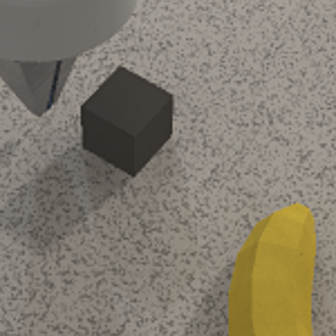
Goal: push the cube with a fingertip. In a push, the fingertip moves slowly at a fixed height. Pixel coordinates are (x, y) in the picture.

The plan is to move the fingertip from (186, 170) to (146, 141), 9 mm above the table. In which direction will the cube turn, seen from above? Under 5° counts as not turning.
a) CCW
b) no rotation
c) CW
b
